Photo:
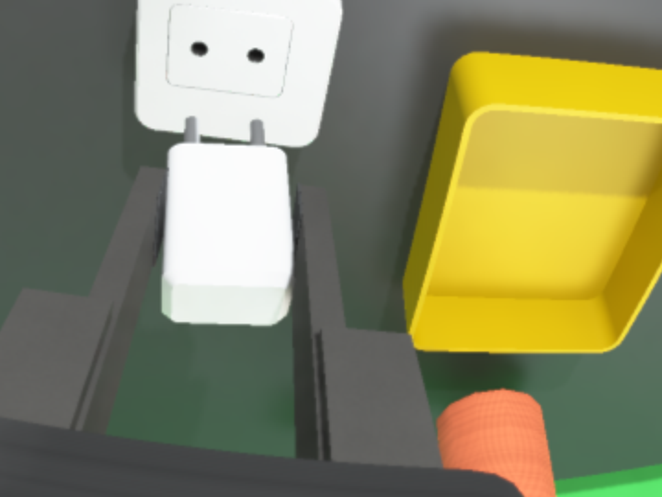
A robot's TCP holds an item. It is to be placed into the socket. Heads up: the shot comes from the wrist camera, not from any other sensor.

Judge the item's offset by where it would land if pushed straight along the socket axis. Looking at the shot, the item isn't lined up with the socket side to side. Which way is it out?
Right
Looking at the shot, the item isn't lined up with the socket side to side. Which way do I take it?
Left
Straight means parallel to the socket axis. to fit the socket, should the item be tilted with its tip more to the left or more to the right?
right
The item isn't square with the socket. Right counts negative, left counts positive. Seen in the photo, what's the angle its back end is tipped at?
-6°
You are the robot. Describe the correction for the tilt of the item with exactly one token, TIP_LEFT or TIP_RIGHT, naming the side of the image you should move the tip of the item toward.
TIP_RIGHT
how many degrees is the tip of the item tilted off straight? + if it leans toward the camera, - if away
+8°
